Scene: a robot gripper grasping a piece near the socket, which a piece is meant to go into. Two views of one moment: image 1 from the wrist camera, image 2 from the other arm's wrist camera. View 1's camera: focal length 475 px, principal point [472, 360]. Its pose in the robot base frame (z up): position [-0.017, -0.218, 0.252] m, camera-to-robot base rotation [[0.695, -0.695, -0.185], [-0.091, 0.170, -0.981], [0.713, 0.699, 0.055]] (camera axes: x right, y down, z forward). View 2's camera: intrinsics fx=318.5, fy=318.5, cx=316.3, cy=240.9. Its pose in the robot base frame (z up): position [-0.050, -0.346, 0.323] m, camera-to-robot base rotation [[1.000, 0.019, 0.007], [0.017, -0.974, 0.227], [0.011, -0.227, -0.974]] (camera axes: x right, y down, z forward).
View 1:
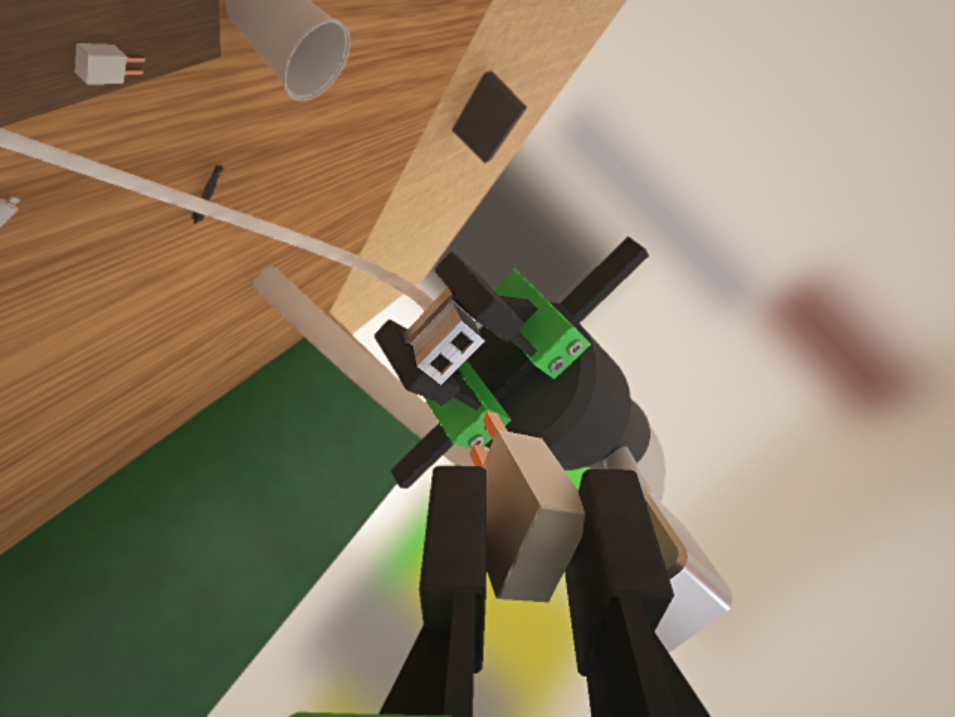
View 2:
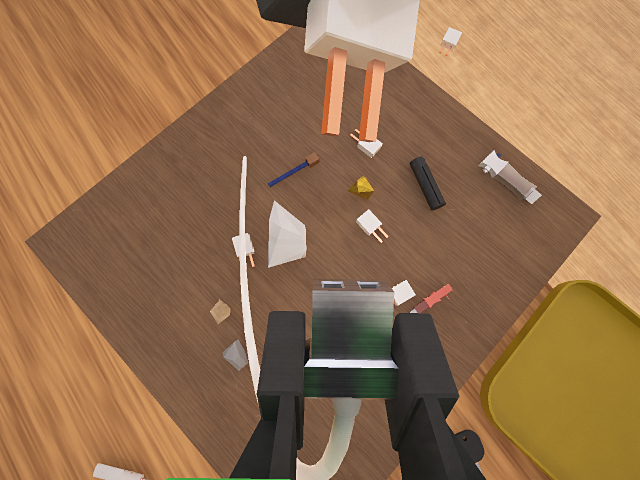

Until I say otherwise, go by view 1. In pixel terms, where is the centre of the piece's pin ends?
[483, 433]
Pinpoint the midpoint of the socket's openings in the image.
[451, 353]
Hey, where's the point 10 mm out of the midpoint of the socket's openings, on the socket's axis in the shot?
[457, 370]
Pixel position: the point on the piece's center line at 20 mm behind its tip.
[513, 493]
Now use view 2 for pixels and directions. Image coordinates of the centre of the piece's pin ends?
[349, 137]
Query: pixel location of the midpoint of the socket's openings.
[351, 284]
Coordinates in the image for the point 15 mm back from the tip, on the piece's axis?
[358, 50]
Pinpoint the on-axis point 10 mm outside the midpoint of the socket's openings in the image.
[353, 239]
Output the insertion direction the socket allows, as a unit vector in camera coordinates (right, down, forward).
[-0.02, 0.99, 0.17]
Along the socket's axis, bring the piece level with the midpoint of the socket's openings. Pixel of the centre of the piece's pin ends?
[343, 292]
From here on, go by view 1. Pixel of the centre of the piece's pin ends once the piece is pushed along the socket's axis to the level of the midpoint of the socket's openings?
[459, 370]
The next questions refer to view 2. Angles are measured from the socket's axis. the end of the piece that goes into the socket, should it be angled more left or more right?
right
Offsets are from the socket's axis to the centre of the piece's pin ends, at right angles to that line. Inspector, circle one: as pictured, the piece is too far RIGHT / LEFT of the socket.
Left
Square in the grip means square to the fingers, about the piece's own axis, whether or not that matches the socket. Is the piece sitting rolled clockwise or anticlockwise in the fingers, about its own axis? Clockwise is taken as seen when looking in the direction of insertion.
Clockwise
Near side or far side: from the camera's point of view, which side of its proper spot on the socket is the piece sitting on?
Near side
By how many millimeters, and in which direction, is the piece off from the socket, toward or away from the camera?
5.2 mm toward the camera
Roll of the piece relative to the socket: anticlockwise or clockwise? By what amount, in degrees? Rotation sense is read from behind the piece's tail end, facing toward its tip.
24 degrees anticlockwise
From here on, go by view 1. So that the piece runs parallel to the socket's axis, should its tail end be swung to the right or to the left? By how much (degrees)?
4 degrees left
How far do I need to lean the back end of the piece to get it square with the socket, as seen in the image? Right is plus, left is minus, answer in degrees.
-4°
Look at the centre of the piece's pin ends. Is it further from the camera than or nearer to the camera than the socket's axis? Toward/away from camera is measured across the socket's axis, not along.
Further
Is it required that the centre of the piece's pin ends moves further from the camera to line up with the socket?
No
